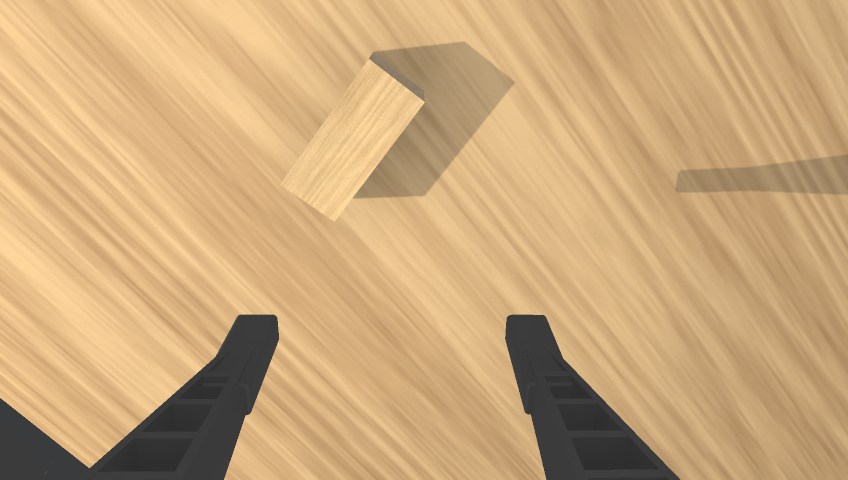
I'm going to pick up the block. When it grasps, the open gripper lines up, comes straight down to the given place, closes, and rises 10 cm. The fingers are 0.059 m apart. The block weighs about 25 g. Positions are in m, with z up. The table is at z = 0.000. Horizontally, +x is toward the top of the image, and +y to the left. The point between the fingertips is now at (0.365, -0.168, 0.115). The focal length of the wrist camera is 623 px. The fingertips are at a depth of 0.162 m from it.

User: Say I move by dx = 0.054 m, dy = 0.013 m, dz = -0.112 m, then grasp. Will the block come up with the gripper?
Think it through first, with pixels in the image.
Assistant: Open fingertips: (291, 67) and (440, 68)
Their height above the table: 0.003 m
Way in: clear.
The fingers overlap it by 0.027 m from their tips.
They meet a corner or a slope.
That's too steep for friction to hold.
Answer: No.
